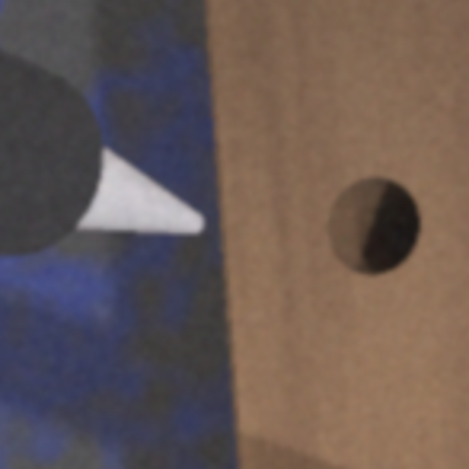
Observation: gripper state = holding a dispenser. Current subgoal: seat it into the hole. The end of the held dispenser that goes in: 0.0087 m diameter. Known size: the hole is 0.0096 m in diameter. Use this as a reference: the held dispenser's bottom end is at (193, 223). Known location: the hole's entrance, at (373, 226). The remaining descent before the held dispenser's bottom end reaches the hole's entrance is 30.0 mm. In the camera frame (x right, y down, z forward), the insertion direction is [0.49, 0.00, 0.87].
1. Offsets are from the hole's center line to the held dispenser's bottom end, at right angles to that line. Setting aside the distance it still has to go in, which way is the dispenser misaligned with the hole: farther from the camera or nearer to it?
Farther

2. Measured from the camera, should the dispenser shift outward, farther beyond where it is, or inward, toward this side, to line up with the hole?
Inward

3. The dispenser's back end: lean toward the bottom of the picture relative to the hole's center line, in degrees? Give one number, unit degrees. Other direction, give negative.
-3

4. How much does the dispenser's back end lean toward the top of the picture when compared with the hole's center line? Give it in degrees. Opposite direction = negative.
+3

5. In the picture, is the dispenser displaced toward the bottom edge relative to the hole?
Yes

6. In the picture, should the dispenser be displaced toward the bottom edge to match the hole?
No

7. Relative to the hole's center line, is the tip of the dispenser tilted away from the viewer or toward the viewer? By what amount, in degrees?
6° away

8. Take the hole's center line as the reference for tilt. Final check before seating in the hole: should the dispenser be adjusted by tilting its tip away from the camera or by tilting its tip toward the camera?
It should be adjusted by tilting its tip 6° toward the camera.
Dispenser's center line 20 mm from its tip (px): (114, 195)
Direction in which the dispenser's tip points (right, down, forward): [0.40, 0.02, 0.92]
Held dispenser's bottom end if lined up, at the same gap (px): (254, 199)
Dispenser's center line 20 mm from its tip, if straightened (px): (90, 203)
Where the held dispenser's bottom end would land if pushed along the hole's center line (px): (318, 247)
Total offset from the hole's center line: 6 mm
